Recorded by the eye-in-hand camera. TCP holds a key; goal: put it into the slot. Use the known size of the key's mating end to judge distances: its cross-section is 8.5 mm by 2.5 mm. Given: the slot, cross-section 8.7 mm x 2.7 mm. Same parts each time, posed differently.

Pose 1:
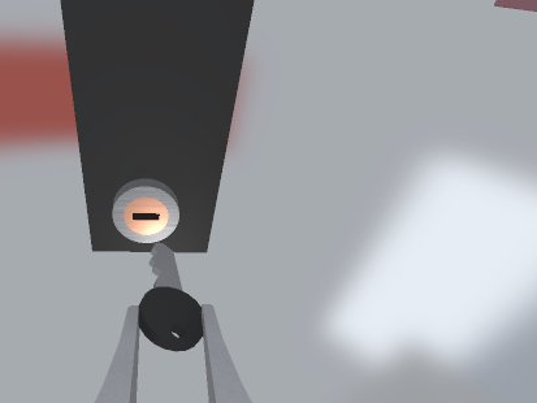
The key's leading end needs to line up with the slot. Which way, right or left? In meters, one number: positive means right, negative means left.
-0.004
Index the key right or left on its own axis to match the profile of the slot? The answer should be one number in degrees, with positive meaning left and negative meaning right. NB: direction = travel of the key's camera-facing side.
18
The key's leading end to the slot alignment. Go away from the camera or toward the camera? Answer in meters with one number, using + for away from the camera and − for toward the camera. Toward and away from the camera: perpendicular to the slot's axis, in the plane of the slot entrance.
-0.006
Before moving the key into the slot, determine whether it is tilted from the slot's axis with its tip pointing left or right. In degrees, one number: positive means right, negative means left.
-5
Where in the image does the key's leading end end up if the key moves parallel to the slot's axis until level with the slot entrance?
[157, 231]

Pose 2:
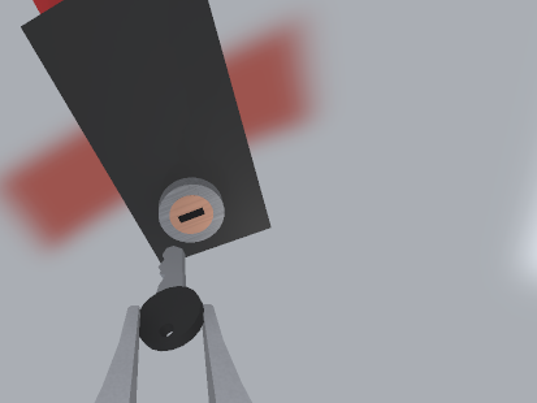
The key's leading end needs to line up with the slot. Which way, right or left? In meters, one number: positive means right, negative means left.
0.007
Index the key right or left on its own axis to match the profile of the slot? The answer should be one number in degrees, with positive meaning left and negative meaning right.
0
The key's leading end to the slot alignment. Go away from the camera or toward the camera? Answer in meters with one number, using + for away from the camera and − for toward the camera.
-0.008
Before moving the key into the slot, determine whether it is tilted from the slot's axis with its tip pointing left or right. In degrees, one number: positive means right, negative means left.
1
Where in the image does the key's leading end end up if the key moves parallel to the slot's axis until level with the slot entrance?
[171, 235]

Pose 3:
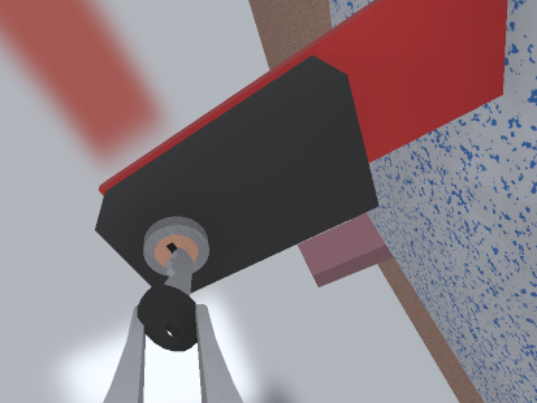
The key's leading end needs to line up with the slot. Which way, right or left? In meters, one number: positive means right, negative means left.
-0.001
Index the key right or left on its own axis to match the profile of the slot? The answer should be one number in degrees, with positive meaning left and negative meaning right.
-27
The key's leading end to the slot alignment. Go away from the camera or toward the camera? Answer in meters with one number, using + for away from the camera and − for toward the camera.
0.001
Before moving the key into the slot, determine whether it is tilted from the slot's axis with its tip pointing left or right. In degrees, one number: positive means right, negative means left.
7
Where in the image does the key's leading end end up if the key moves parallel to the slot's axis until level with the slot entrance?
[180, 250]

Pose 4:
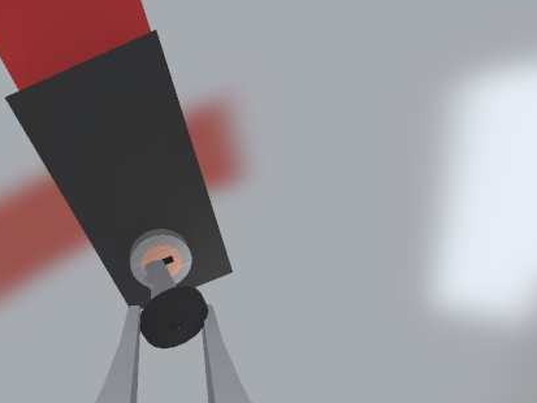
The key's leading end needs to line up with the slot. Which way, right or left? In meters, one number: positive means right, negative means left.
0.004
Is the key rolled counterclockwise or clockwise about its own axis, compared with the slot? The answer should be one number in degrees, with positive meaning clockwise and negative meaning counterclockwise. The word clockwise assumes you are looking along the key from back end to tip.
-4
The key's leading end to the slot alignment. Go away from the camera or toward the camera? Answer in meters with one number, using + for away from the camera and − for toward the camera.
0.003
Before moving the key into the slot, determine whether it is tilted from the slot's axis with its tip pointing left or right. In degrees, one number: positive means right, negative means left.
-6
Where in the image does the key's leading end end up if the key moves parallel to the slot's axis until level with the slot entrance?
[149, 258]

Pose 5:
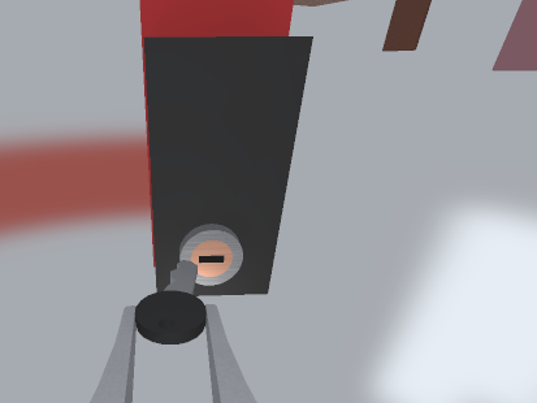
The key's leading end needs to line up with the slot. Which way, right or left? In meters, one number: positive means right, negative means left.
0.009
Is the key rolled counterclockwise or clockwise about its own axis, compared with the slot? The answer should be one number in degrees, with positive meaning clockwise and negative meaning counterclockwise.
0
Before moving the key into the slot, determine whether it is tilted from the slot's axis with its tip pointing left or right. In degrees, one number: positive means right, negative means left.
11
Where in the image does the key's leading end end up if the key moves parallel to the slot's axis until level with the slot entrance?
[185, 260]
